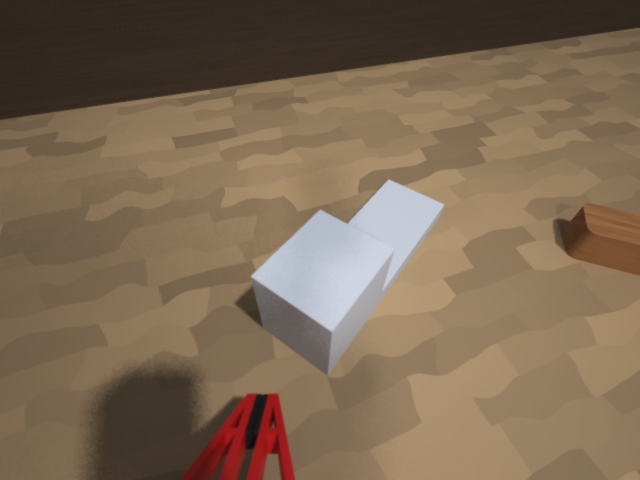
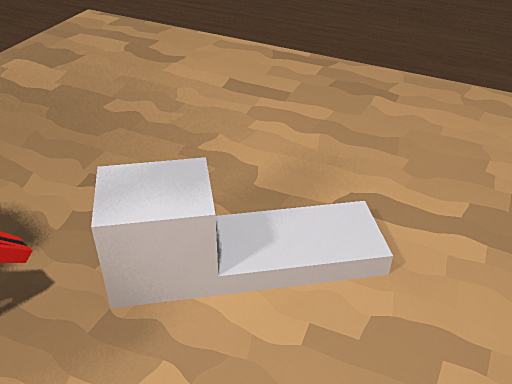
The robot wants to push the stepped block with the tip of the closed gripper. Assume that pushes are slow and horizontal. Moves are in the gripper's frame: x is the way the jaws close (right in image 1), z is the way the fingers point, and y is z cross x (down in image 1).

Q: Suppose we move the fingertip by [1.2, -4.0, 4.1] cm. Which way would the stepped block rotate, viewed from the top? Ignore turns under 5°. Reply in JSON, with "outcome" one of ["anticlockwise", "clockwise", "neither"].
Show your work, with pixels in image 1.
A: The push goes from [262, 401] to [298, 275].
In image 1, it goes mostly up.
The center of mass is at [345, 271]. Projected to the push's height, it's at [347, 255].
The push's line passes left of the center of mass.
Pushing up, left of the center of mass, turns it clockwise.
Answer: {"outcome": "clockwise"}

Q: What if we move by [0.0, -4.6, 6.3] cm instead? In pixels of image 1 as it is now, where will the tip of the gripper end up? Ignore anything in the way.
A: [278, 257]

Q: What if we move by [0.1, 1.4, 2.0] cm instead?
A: [272, 405]

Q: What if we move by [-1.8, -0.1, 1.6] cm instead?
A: [225, 377]

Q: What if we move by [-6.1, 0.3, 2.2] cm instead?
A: [129, 380]
